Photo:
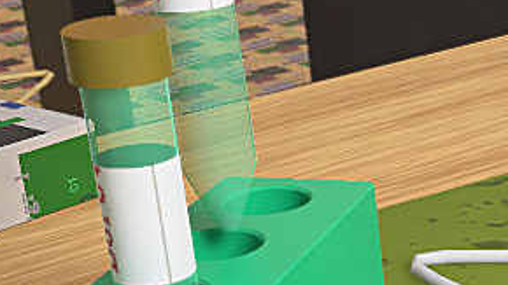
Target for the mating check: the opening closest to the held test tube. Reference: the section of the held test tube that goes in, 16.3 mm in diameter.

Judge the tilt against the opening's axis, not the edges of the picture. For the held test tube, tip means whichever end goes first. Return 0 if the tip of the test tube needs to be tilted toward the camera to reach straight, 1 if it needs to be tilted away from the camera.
1
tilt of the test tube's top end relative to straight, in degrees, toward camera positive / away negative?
-3.8°
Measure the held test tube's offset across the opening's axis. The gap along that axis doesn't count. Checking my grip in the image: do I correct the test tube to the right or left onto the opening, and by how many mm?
Left, 3 mm
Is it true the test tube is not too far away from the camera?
No
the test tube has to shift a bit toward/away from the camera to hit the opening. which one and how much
toward, 4 mm
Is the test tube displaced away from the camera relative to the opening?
Yes
